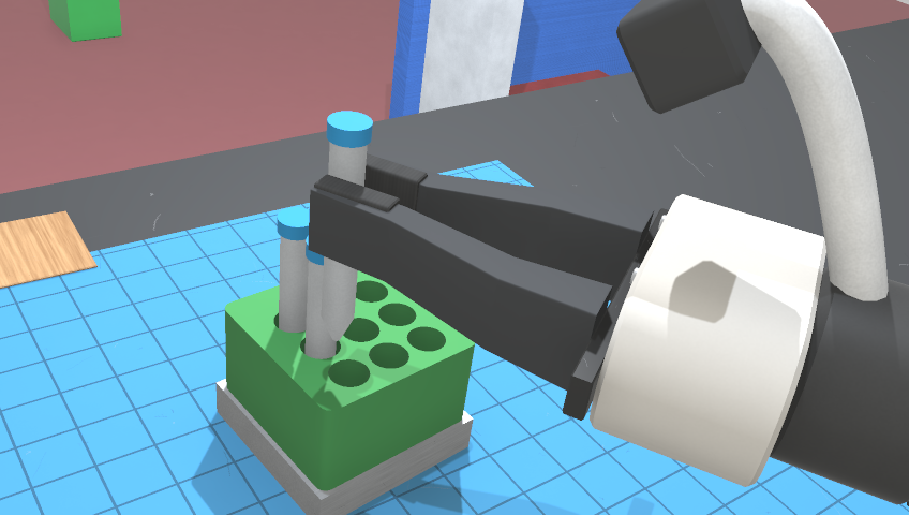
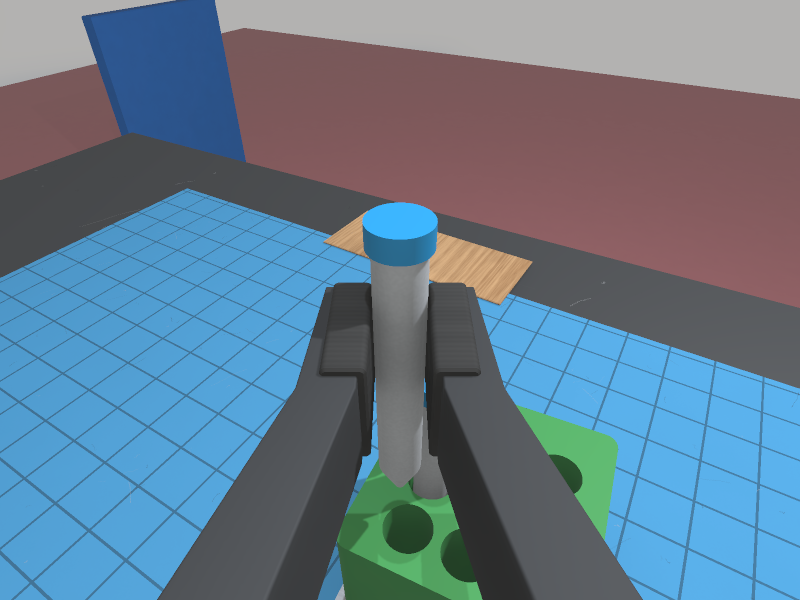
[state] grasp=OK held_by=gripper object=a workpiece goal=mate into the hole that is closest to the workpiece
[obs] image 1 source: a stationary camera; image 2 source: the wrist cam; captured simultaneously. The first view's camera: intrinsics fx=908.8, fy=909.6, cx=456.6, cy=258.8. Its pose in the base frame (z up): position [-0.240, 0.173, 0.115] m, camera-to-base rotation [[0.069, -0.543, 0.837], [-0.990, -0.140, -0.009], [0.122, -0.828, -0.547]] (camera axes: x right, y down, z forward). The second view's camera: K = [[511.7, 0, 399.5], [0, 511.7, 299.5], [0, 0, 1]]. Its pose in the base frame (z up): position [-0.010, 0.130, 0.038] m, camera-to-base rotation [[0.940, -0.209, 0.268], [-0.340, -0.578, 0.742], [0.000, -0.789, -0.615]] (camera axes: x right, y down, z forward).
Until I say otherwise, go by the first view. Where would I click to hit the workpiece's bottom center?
(336, 338)
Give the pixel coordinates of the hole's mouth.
(349, 373)
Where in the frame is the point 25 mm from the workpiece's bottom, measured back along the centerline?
(339, 282)
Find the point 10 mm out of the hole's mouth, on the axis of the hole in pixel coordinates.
(350, 352)
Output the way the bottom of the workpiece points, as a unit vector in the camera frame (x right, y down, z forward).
[-0.12, 0.83, 0.55]
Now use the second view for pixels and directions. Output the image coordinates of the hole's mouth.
(407, 528)
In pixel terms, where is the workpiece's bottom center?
(400, 482)
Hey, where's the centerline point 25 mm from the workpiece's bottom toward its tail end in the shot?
(400, 428)
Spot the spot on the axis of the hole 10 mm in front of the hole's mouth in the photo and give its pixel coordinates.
(408, 510)
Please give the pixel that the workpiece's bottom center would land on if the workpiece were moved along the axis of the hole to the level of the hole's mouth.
(400, 512)
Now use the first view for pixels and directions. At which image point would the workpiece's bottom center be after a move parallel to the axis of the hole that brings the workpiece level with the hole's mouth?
(334, 372)
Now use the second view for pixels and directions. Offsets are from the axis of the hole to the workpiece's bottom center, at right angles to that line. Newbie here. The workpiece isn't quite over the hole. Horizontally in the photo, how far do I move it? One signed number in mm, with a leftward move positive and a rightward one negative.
-2.5 mm
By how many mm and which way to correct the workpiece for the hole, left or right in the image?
2.5 mm right
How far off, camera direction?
5.1 mm too far from the camera.
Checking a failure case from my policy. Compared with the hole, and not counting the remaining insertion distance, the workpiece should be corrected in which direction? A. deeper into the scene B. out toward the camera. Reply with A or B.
B
